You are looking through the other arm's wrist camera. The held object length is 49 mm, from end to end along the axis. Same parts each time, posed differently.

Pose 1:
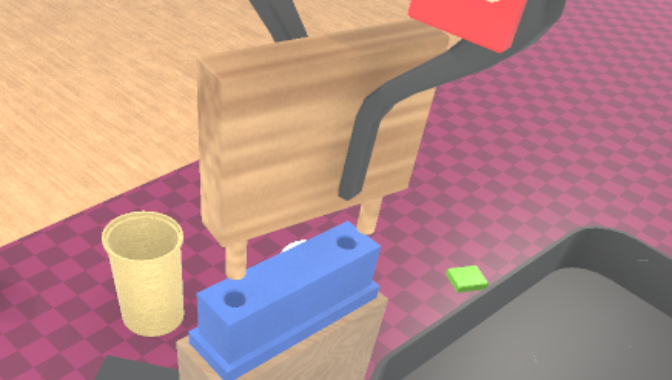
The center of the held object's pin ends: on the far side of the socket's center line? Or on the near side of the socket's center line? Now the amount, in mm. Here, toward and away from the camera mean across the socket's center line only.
2.1 mm to the near side
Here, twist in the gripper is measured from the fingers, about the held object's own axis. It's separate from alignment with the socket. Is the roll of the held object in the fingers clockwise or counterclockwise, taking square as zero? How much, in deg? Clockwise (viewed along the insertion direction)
20 degrees clockwise
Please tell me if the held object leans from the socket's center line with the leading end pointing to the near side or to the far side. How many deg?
0 degrees
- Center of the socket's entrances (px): x=294, y=268
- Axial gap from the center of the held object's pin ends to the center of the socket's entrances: 7.7 mm

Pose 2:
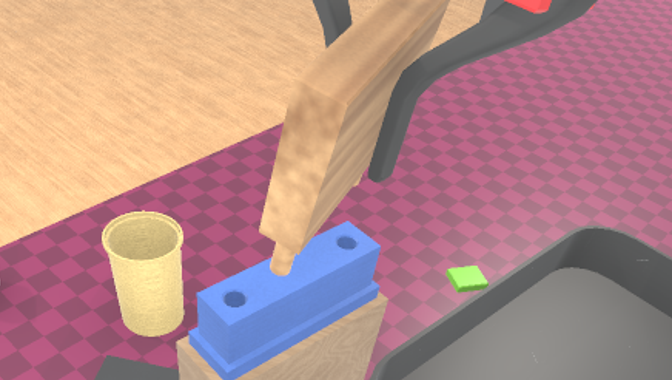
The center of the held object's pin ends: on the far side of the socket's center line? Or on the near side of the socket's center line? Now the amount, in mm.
3.5 mm to the far side
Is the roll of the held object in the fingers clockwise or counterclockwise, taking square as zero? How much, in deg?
22 degrees counterclockwise
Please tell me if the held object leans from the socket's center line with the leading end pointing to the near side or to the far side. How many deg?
7 degrees to the far side
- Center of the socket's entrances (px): x=294, y=268
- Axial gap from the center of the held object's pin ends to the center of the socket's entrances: 12.9 mm

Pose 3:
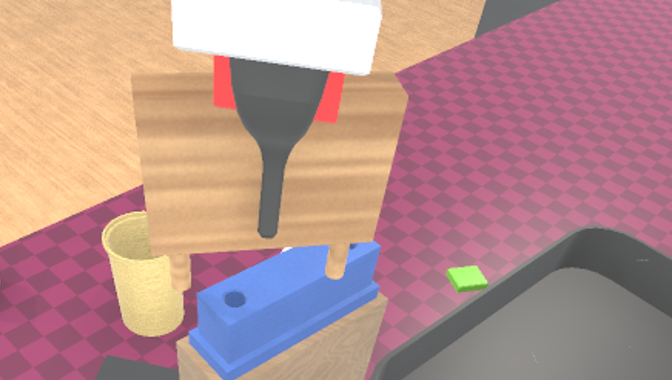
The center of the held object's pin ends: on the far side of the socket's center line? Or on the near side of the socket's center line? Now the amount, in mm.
8.6 mm to the near side
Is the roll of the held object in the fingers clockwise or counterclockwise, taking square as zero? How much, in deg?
15 degrees counterclockwise
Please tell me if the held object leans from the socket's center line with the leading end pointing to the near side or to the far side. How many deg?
0 degrees
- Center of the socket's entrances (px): x=294, y=268
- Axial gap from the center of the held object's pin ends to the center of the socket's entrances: 2.4 mm

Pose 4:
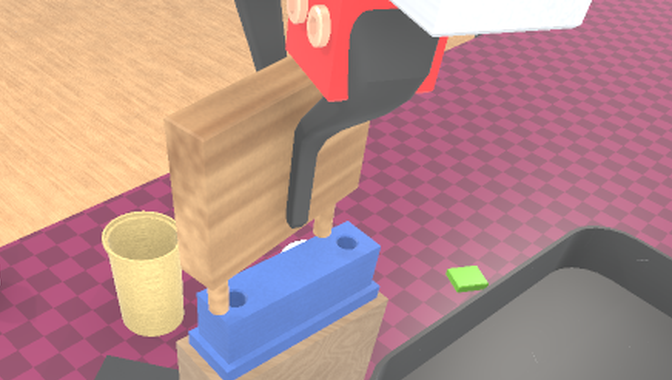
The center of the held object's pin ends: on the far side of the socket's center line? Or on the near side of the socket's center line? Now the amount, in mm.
4.9 mm to the near side
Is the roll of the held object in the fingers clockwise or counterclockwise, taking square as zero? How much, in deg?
28 degrees counterclockwise
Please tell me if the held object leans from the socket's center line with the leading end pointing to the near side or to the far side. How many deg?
2 degrees to the far side
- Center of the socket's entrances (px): x=294, y=268
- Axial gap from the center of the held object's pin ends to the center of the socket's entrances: 3.2 mm
